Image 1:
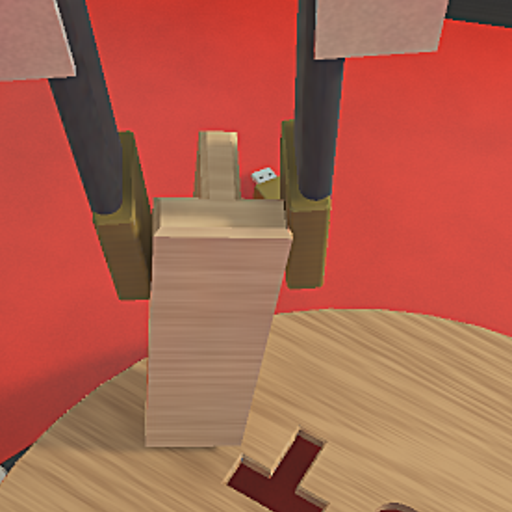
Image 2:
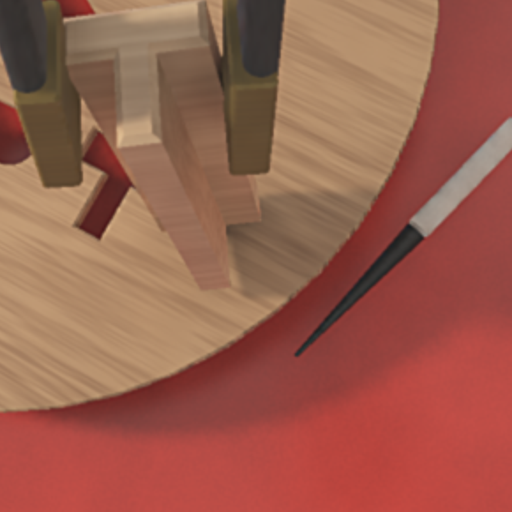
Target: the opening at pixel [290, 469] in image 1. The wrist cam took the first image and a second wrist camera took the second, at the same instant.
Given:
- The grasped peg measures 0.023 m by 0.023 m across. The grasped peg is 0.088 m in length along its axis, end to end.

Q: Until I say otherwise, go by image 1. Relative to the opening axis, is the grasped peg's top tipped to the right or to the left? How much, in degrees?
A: 2° right
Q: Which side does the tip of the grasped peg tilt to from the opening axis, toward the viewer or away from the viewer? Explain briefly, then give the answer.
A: Tip at [191, 405]
50 mm back along its center line: [205, 297]
If it were straight, that would be at [203, 276]
The difference has a component of 19.1 px toward the viewer
At about 3.81 px/mm, that's 19.1 / 3.81 = 5.0 mm
Its top leans asin(5.0 / 50) = 6° that way, so its tip points away from the viewer
Final answer: Away
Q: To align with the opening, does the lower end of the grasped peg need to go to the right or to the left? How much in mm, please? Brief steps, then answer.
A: Tip at [191, 405], opening at [290, 469]
Gap along the axis ≈ 4.0 mm
Pushed straight in, it lands at [191, 413]
Its miss has a component of 107.2 px to the left
Scale that way ≈ 4.03 px/mm
Offset = 107.2 / 4.03 = 26.6 mm
Final answer: 26.6 mm right
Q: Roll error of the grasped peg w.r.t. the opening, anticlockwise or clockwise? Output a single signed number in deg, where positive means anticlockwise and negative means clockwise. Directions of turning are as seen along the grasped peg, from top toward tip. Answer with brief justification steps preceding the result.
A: Across its tip, its midline runs from [150, 405] to [233, 405]
Matched to the opening, that would run from [157, 384] to [227, 426]
So it's rolled about 34° anticlockwise
Final answer: 34
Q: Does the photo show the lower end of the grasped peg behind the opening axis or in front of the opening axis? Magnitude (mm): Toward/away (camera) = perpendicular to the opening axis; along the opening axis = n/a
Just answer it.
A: 10.5 mm behind
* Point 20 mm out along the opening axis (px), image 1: [301, 427]
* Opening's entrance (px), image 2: [111, 190]
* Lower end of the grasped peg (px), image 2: [212, 242]
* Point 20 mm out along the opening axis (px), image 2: [91, 168]
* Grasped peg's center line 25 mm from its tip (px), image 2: [196, 206]
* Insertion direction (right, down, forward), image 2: [0.16, 0.22, 0.96]
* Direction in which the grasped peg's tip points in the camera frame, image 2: [0.17, 0.32, 0.93]
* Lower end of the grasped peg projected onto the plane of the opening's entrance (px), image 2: [214, 245]
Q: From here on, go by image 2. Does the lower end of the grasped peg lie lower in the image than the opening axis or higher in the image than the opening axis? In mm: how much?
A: 14.2 mm lower
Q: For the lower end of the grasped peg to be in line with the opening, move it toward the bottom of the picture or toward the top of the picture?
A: Up
